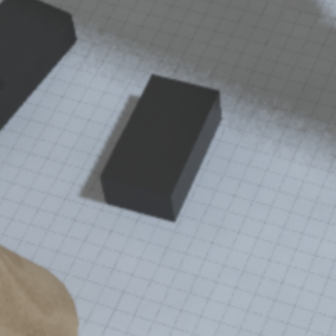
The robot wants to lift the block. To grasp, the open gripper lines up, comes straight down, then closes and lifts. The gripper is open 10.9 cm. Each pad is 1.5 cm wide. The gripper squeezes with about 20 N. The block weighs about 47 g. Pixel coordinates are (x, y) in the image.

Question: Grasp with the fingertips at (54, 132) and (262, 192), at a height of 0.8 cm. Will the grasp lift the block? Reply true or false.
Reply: true
